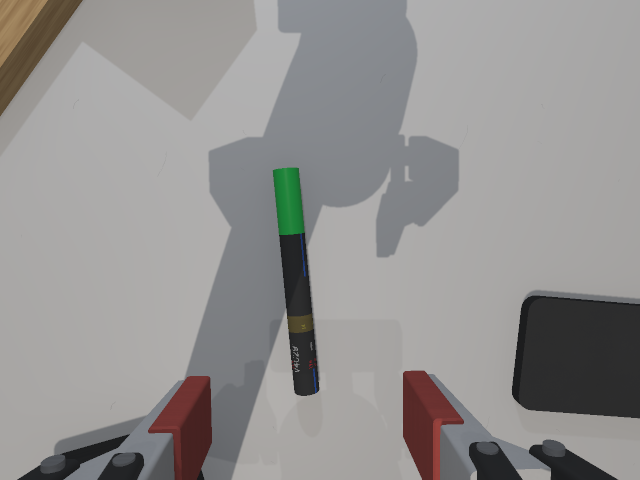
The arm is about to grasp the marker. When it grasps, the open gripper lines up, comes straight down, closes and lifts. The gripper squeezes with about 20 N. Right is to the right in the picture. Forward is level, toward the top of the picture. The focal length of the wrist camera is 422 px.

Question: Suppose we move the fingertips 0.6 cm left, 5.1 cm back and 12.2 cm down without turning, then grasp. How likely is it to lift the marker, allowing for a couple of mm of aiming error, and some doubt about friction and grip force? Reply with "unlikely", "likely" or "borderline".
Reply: likely

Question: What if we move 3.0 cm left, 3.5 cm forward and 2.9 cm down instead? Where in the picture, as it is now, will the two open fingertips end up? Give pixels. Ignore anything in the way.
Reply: (151, 293) and (314, 290)

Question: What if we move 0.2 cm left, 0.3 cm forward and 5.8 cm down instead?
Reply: (234, 349) and (371, 346)
